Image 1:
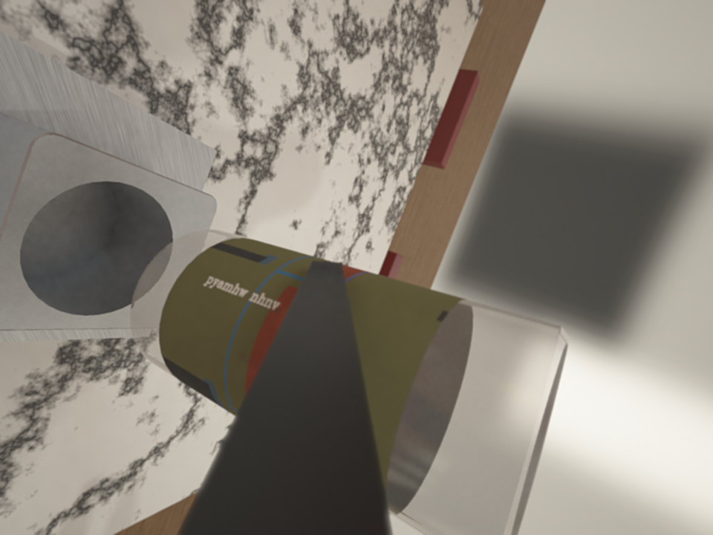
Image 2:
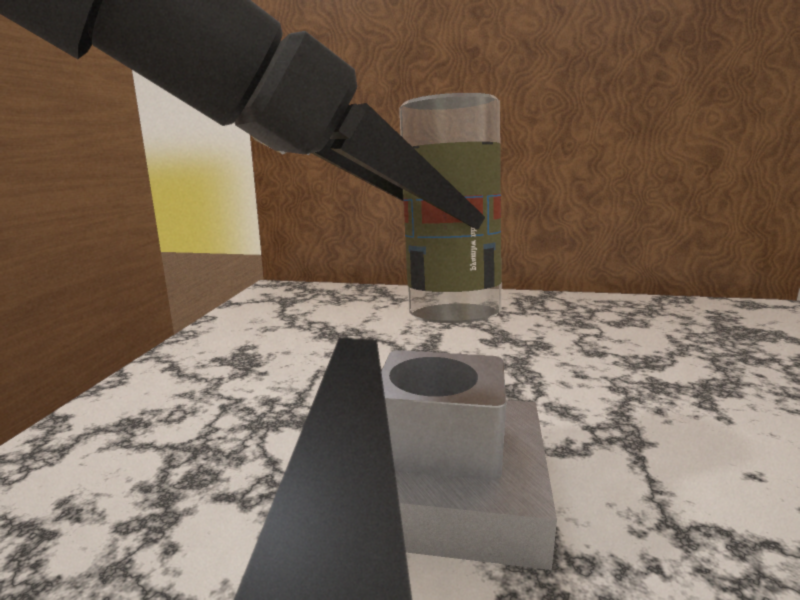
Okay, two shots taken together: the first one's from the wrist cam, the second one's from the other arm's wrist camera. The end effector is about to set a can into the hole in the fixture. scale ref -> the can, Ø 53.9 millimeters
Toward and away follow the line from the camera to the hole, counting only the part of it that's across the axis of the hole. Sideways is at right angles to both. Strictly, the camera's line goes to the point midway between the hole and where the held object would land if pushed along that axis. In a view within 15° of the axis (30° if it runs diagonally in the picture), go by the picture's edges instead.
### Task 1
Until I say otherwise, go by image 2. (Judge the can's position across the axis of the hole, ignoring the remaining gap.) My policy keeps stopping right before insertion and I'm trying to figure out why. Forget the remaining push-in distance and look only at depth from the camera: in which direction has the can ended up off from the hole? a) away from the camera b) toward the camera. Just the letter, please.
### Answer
b
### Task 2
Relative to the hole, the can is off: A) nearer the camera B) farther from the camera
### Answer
A
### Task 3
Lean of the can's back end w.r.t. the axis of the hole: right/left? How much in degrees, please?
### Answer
left, 3°
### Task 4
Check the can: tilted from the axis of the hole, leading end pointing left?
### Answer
no
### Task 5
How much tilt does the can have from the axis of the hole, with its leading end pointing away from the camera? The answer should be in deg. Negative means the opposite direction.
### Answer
-6
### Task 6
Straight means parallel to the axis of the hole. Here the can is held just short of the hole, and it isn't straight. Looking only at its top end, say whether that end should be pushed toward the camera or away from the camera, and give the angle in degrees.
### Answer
Toward the camera, 6°
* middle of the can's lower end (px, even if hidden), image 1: x=201, y=299
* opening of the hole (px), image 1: x=108, y=251
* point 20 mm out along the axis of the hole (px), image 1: x=137, y=268
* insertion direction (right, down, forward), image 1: [-0.83, -0.34, 0.44]
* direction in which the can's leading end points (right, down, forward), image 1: [-0.84, -0.24, 0.49]
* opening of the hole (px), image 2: x=433, y=375
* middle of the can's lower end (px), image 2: x=454, y=312
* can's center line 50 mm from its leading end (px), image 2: x=452, y=226
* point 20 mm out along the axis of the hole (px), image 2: x=433, y=345
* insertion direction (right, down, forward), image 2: [0.01, 0.95, 0.32]
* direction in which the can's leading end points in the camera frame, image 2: [0.05, 0.98, 0.21]
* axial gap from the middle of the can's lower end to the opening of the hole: 42.7 mm
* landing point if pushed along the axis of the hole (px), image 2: x=452, y=378
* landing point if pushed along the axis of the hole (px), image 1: x=135, y=261
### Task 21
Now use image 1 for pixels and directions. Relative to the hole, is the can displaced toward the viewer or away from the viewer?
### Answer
Away from the viewer
